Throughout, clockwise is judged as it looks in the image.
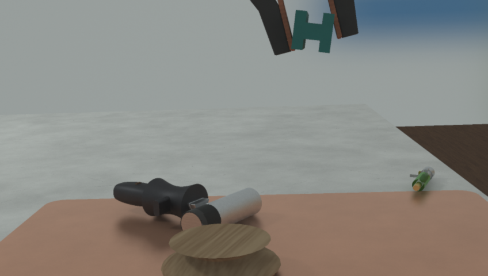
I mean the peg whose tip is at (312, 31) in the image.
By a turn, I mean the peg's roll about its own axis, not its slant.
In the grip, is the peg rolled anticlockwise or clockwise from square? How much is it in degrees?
Clockwise, 21°
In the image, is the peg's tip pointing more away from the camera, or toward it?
Toward
